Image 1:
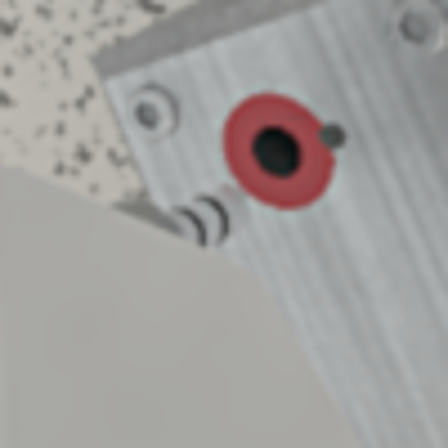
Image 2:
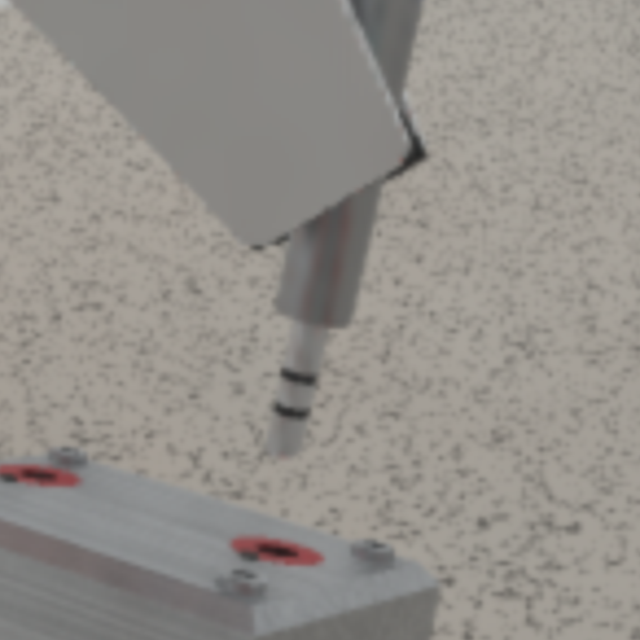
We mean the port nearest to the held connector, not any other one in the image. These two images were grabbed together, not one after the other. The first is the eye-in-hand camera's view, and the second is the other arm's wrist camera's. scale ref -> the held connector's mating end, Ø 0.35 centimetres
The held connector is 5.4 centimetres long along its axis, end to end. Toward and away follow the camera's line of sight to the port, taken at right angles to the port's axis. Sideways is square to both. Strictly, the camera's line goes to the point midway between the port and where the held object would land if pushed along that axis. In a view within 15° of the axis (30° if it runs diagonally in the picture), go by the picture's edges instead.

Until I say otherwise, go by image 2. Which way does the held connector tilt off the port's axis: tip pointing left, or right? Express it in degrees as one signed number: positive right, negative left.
-3

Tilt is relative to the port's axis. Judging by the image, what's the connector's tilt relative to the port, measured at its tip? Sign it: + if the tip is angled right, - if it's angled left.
-3°

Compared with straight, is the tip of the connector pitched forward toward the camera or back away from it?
The tip is pitched back away from the camera.

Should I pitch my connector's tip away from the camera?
No.
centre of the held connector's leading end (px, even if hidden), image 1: x=230, y=207
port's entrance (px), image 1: x=277, y=151
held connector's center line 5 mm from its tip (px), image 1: x=199, y=224
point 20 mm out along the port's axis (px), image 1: x=146, y=254
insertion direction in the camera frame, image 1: [0.55, -0.20, 0.81]
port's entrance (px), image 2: x=276, y=551
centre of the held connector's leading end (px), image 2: x=281, y=453
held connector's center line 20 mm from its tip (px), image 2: x=326, y=253
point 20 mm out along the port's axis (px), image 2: x=310, y=348
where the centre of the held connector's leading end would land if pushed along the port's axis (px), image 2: x=265, y=549
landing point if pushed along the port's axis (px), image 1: x=287, y=161
